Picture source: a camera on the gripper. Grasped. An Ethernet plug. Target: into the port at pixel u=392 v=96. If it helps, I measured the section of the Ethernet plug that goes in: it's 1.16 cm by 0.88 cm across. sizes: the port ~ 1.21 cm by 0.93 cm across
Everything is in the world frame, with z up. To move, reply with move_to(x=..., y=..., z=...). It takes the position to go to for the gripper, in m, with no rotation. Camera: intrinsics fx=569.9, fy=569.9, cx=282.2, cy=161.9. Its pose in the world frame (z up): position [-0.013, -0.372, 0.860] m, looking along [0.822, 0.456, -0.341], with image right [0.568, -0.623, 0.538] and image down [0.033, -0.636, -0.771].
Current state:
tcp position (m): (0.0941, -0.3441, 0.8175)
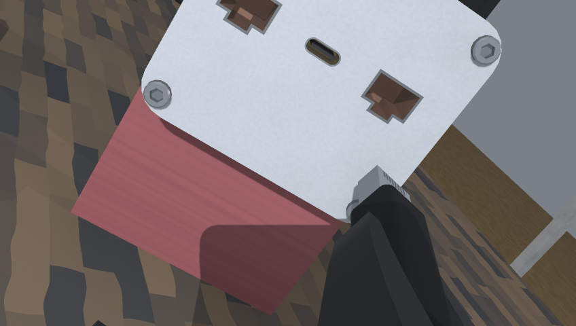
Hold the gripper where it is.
move_to(x=0.0941, y=-0.3441, z=0.8175)

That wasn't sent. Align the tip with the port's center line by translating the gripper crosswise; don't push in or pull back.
move_to(x=0.0878, y=-0.3371, z=0.8363)
